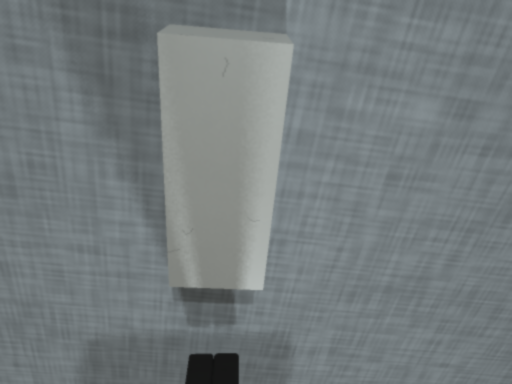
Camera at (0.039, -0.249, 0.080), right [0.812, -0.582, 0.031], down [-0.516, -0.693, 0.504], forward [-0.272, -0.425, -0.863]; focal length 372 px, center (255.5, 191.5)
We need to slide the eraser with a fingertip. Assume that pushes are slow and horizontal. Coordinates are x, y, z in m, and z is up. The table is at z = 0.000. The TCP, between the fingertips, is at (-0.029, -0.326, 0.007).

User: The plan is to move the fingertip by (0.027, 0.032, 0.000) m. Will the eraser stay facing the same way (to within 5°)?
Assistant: Yes.
